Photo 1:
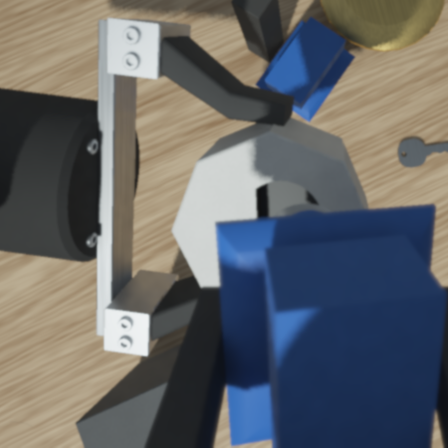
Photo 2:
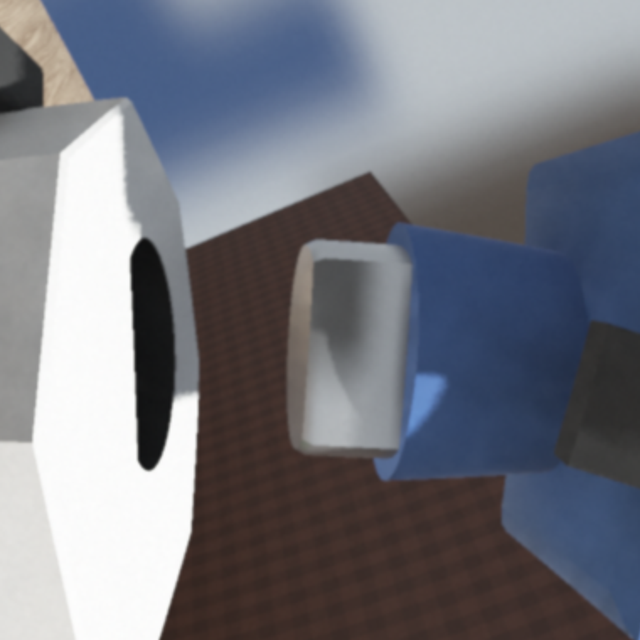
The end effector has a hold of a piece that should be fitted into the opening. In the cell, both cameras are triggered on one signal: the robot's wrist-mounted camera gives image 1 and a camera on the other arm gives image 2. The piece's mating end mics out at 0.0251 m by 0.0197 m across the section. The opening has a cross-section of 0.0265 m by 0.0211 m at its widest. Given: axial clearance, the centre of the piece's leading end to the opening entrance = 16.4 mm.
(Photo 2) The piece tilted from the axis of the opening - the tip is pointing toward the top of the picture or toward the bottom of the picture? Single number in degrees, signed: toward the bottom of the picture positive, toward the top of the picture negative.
-4

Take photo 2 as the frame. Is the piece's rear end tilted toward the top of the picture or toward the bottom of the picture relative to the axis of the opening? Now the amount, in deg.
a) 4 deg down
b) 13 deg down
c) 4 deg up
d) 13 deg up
a

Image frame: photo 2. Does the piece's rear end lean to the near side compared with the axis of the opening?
No

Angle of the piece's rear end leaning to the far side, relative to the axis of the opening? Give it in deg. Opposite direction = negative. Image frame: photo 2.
12

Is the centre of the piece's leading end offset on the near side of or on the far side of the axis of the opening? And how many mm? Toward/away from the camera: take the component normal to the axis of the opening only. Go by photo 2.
Far side, 7.4 mm
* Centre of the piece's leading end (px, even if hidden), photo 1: (301, 241)
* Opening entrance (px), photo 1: (281, 220)
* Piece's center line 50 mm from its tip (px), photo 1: (340, 366)
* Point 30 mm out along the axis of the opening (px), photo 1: (270, 263)
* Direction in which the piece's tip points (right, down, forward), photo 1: [-0.20, -0.31, 0.93]
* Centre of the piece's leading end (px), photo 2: (300, 346)
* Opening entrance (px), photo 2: (150, 354)
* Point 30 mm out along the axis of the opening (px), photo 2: (419, 350)
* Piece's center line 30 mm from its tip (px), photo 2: (535, 361)
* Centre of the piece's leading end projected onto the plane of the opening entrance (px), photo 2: (165, 348)
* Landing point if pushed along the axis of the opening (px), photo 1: (304, 220)

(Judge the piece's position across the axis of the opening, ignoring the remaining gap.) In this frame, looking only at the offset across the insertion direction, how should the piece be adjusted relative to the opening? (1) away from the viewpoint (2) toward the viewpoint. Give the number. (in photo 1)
1

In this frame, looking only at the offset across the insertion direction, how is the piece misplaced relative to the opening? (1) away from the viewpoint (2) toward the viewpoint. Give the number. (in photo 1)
2
